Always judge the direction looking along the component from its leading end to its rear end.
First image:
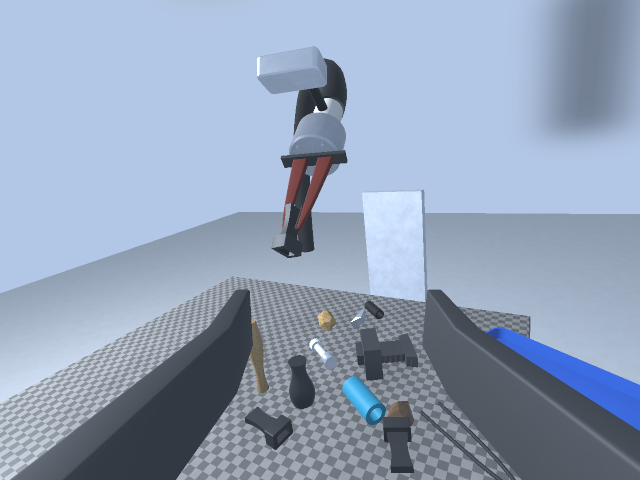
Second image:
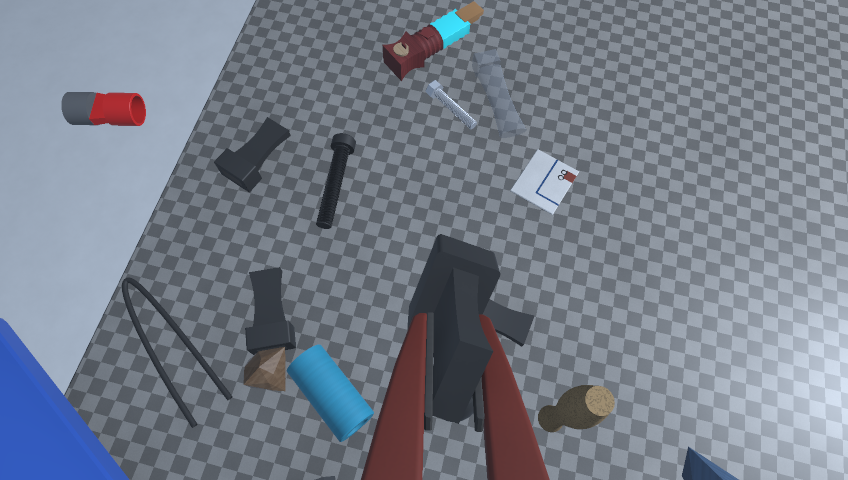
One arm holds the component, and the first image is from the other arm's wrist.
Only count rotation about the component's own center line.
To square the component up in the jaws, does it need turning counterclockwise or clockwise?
Clockwise
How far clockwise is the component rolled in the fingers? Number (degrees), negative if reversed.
-19
